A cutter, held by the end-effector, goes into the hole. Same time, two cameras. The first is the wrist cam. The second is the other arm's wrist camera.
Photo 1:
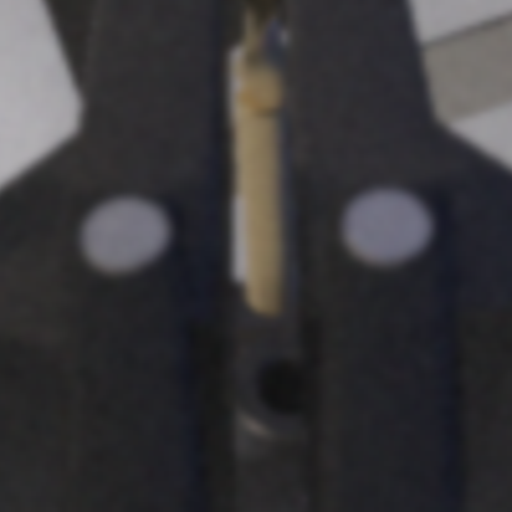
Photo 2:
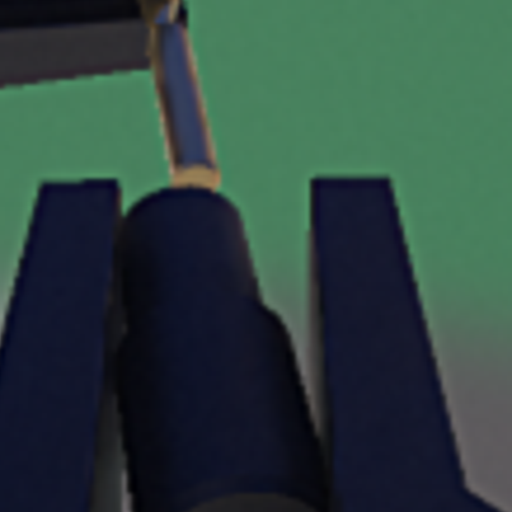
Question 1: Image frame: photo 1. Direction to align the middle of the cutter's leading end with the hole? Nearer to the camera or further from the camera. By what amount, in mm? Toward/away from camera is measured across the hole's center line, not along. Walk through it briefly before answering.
Photo 1: leading end at (272, 295), hole at (290, 382)
Photo 2: leading end at (196, 182), hole at (179, 234)
Let g be the gap along the axis, d the offset away from photo 1's camera, and s the offset to the right in photo 1
s ≈ -1.2 mm
In photo 1 it looks 7.8 mm out along the axis: 0.56 g + 0.83 d + 0.01 s = 7.8
In photo 2 it looks 4.7 mm out along the axis: 0.62 g - 0.11 d + 0.78 s = 4.7
Solving: g = 9.6 mm, d = 2.9 mm
=> nearer, 2.9 mm

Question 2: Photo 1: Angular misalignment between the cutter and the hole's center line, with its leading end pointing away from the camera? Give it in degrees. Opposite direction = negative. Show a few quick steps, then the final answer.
If it were straight, the cutter would be seen about 37° from end-on
It's seen about 37° from end-on
Its back end leans 37 - 37 = 0°
=> 0

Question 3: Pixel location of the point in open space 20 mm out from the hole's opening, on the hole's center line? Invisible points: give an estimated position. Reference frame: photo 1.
(283, 249)

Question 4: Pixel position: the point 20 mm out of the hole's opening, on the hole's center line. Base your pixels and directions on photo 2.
(156, 116)

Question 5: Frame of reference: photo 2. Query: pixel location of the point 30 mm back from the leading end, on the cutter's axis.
(165, 27)

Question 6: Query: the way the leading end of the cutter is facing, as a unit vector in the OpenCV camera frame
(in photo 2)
[0.13, 0.55, -0.83]

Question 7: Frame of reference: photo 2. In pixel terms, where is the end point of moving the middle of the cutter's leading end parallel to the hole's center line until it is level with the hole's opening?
(210, 242)

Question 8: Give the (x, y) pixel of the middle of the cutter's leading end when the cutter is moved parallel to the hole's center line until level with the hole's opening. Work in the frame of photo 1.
(276, 357)

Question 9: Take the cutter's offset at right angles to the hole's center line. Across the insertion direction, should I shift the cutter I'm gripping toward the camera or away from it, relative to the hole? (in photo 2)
I should shift it toward the camera.

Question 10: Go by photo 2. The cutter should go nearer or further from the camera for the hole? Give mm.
Nearer, 1.7 mm.

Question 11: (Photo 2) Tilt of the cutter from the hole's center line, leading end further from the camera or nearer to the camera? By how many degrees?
0°
